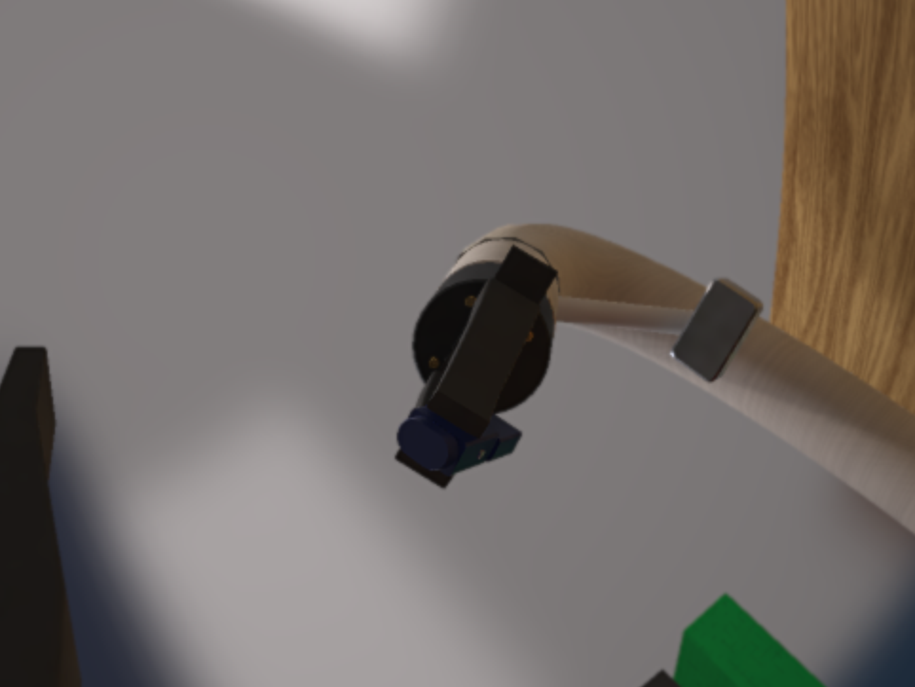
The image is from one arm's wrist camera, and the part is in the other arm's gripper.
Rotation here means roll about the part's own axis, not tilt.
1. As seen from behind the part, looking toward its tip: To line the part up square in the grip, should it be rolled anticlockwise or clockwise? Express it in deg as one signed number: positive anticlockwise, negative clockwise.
6
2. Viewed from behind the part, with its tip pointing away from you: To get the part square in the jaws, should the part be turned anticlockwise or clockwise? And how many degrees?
6 degrees anticlockwise
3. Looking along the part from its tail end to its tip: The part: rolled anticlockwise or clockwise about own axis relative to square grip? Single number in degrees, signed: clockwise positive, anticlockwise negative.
6
